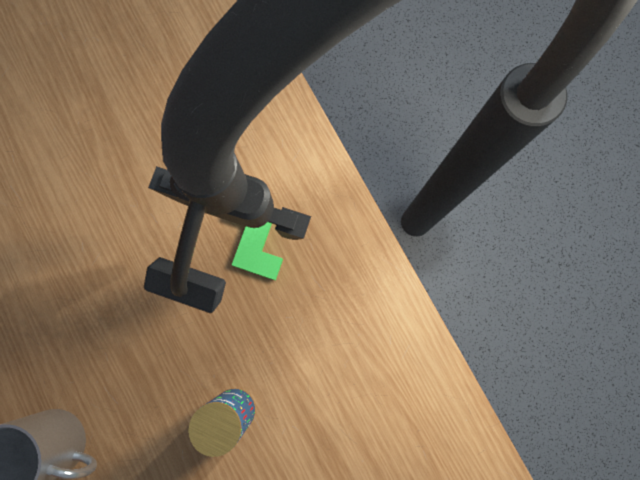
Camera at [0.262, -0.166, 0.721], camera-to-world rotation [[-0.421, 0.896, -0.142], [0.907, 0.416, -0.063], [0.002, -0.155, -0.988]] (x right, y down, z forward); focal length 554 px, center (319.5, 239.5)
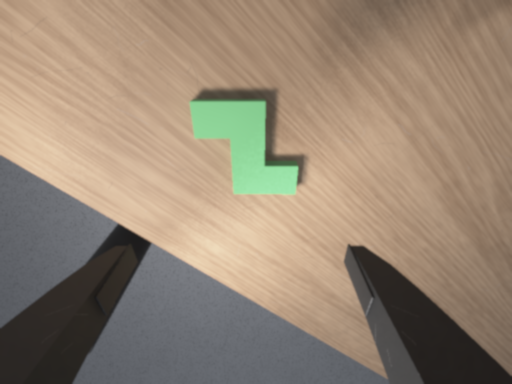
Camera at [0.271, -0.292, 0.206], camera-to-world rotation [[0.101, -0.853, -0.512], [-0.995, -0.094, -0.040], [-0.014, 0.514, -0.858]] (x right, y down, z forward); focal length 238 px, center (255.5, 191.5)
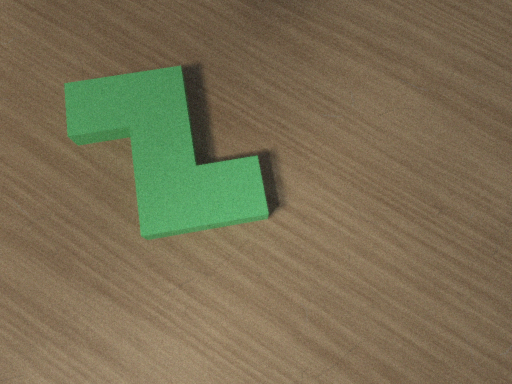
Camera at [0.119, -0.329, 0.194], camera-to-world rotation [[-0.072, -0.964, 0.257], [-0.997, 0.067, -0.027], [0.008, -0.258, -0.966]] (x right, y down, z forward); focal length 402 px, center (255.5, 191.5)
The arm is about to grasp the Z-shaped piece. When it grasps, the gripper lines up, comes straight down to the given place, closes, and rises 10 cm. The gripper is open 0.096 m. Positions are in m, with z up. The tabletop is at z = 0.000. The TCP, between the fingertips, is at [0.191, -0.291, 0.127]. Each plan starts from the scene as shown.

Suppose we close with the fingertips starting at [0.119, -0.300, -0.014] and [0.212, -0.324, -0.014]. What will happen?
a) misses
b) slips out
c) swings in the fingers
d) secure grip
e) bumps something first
e

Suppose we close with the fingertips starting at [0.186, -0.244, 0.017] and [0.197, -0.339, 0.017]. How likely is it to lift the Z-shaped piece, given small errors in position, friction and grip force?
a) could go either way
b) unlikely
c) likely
b

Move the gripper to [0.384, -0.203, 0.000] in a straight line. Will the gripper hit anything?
Yes

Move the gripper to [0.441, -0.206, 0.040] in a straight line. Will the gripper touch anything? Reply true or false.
true

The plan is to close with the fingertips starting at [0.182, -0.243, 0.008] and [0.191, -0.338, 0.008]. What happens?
It's held firmly, and lifts cleanly.

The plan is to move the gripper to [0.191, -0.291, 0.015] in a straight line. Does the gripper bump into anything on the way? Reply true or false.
false

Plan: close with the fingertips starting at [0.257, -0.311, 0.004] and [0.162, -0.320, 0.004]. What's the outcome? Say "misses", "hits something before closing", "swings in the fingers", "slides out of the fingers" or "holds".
hits something before closing

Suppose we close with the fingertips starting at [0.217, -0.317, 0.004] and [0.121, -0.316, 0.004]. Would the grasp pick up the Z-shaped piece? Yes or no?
Yes

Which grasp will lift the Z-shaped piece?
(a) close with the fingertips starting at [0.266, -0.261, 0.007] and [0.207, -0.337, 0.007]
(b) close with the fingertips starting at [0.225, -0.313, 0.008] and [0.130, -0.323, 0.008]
(b)

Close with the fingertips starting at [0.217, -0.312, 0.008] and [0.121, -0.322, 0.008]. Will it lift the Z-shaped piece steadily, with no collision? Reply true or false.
true

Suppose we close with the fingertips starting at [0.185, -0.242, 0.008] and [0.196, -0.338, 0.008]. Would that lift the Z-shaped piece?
Yes

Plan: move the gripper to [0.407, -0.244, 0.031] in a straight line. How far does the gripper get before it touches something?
About 0.194 m

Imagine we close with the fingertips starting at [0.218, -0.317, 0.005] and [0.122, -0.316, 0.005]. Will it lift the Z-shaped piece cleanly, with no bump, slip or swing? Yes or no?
Yes
